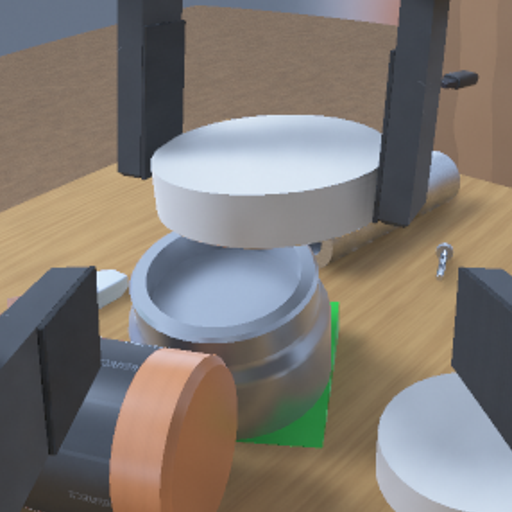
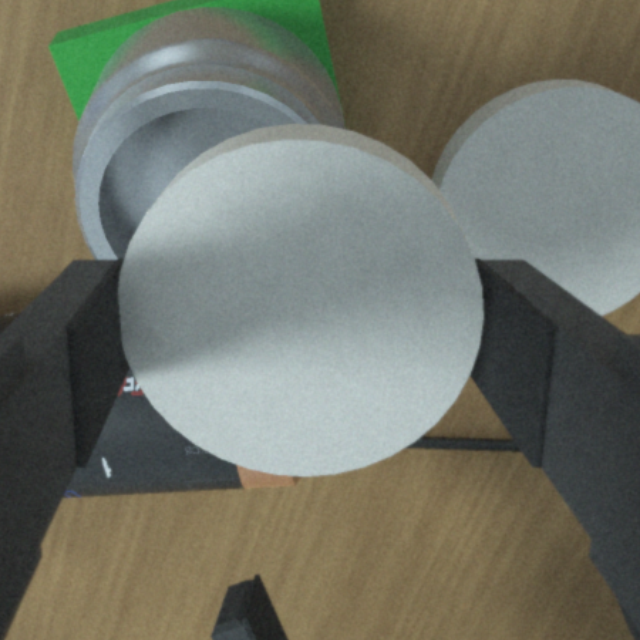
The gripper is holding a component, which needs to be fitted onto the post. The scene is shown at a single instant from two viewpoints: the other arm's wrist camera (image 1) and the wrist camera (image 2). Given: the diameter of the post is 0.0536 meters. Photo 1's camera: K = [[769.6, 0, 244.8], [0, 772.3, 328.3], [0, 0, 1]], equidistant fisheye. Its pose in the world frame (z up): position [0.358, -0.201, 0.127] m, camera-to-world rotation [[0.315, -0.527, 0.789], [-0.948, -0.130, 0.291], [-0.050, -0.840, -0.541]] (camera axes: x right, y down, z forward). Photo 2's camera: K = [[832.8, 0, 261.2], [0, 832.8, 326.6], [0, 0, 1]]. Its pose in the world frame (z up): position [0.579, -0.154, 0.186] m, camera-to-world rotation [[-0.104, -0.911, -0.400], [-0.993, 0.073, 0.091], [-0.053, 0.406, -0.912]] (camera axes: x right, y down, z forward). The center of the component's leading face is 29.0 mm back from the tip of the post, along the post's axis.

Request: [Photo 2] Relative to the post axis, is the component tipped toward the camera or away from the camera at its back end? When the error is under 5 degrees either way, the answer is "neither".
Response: Toward

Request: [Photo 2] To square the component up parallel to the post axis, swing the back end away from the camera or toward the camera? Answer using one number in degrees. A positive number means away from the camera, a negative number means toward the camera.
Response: 11.5

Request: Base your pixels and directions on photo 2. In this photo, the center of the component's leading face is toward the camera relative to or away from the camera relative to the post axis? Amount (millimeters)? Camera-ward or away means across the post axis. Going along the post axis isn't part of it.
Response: 0 mm

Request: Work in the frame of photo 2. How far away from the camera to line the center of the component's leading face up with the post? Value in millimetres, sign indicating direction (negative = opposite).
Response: 0

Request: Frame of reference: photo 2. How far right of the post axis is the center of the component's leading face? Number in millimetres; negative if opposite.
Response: 17

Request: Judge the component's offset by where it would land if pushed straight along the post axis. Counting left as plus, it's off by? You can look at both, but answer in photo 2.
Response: -17 mm

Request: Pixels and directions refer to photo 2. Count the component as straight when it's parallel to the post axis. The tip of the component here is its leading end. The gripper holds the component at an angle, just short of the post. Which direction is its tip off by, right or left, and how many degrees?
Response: Right, 5.1 degrees
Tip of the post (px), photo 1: (222, 271)
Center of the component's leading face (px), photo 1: (273, 197)
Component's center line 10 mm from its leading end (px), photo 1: (271, 159)
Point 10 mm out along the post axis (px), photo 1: (219, 243)
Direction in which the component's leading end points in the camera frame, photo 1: [0.08, 0.84, 0.53]
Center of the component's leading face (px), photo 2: (300, 293)
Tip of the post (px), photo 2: (208, 213)
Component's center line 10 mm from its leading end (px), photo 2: (297, 316)
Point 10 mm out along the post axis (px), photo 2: (205, 238)
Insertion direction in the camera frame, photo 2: [0.00, -0.59, 0.81]
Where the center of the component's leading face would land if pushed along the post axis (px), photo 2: (294, 213)
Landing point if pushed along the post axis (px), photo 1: (280, 284)

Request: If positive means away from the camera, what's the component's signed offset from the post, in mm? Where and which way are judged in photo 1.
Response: -8 mm

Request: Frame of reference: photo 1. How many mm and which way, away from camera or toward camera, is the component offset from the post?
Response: 8 mm toward the camera.
